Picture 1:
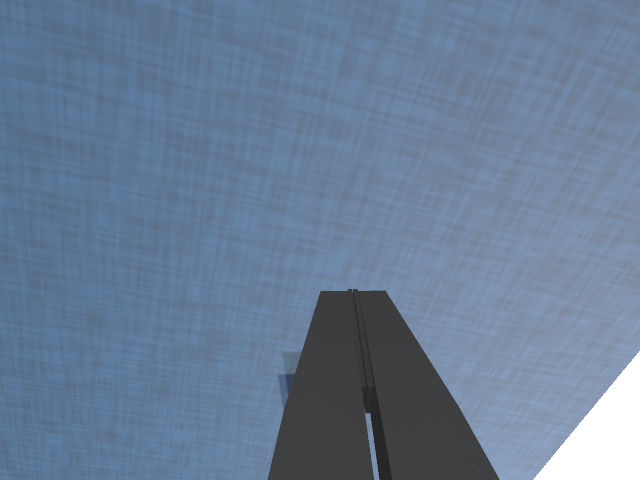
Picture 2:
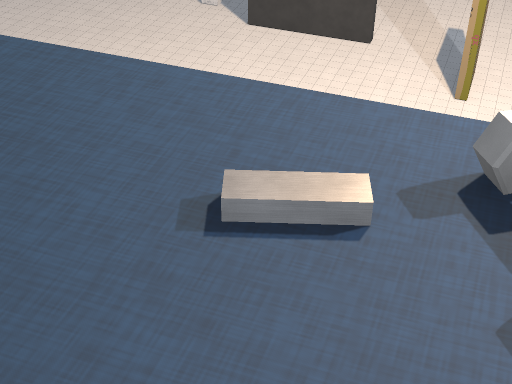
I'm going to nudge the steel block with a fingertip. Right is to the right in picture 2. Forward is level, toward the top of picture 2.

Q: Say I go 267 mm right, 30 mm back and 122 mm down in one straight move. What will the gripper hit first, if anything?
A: The steel block
